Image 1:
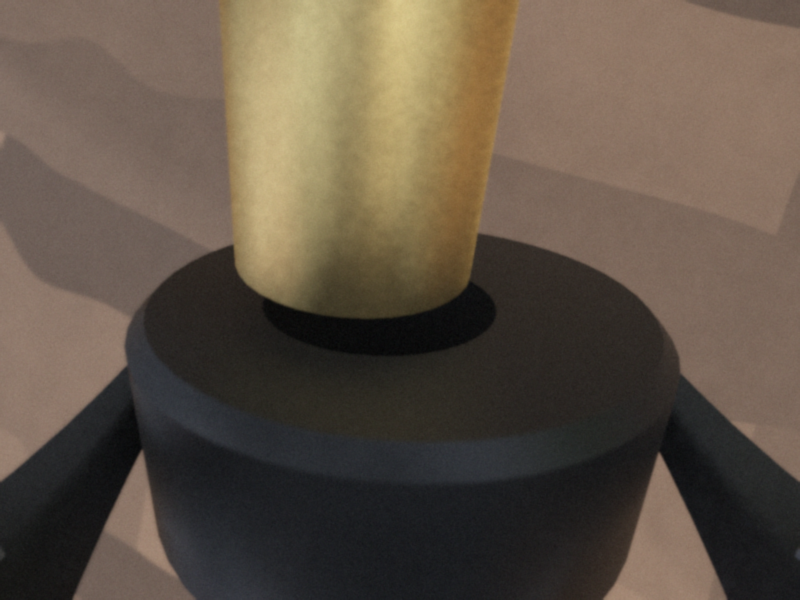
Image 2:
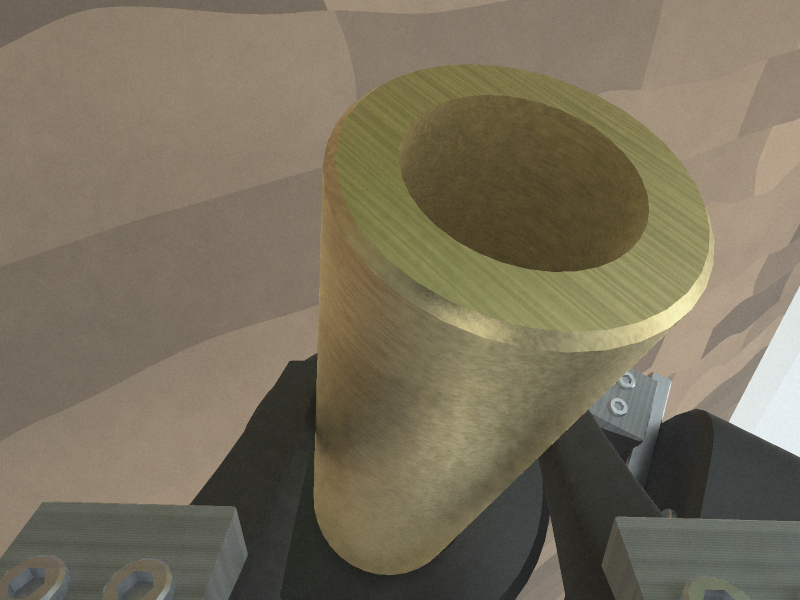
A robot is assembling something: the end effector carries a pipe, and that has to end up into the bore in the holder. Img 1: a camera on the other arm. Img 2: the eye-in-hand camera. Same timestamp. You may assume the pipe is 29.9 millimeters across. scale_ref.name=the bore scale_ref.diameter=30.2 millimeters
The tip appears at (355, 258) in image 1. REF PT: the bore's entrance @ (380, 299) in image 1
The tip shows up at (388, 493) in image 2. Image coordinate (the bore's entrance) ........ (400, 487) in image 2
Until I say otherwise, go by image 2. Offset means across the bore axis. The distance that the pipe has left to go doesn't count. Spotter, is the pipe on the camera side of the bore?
Yes

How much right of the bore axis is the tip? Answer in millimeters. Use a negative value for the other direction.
-3

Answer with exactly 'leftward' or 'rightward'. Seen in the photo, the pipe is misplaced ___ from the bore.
leftward

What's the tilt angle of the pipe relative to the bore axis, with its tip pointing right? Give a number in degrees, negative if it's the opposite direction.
-6

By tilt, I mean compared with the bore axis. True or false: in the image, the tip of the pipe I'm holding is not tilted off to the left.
False

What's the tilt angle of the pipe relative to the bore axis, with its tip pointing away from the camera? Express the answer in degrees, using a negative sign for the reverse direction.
0

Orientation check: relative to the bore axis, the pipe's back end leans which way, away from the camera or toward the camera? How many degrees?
0°
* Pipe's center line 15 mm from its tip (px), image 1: (362, 140)
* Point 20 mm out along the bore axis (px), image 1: (385, 141)
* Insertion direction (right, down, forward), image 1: [-0.05, 0.92, 0.40]
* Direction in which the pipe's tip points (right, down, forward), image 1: [-0.10, 0.87, 0.49]
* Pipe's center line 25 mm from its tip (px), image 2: (406, 450)
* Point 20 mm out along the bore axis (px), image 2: (403, 455)
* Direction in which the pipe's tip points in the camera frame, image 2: [-0.14, 0.58, 0.81]
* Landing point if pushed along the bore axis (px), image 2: (387, 500)
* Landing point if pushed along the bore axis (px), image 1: (354, 294)
